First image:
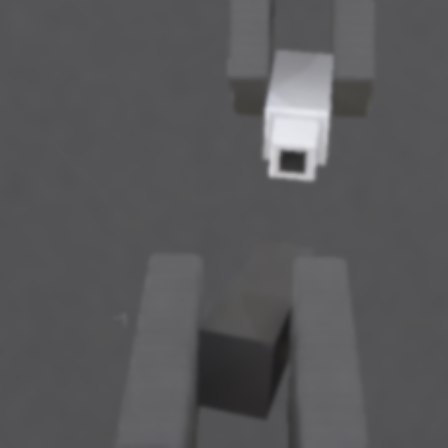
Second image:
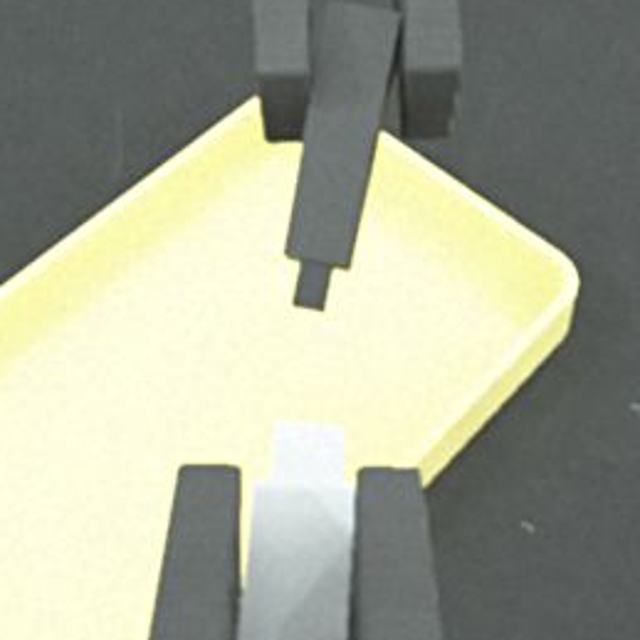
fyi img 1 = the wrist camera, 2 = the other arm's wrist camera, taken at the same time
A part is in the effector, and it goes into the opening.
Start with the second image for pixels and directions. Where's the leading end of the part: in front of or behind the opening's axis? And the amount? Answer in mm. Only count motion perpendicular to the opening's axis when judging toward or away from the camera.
Behind, 4.7 mm
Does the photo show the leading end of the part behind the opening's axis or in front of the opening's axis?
Behind
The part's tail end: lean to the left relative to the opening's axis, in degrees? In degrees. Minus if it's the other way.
-7
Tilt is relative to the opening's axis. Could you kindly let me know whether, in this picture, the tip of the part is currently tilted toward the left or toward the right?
The tip is tilted toward the left.
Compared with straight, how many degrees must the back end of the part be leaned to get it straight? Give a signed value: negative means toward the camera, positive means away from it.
+20°
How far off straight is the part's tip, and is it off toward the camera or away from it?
20°, away from the camera
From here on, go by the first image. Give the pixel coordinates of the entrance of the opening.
(292,161)
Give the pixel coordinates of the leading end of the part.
(294,257)
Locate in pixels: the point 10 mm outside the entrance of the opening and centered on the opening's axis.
(287,205)
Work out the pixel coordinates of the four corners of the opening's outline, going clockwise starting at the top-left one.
(279,149), (306,151), (305,174), (278,171)
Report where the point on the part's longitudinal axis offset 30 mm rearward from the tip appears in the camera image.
(241,356)
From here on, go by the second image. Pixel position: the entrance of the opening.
(310,434)
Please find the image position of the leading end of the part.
(307,310)
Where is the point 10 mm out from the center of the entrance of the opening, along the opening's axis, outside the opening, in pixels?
(318,339)
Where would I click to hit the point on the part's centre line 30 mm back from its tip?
(359,51)
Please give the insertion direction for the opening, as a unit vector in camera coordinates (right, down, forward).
[-0.06, 0.80, -0.60]
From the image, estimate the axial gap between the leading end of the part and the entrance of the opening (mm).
15.2 mm
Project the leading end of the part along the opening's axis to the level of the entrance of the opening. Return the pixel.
(296,448)
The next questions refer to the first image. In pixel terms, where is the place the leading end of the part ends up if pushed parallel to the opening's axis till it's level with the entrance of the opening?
(301,188)
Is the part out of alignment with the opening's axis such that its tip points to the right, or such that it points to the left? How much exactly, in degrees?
Right, 9°
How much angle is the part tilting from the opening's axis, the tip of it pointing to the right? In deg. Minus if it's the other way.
+9
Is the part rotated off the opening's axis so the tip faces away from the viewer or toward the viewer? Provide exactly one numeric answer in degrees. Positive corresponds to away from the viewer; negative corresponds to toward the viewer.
+19
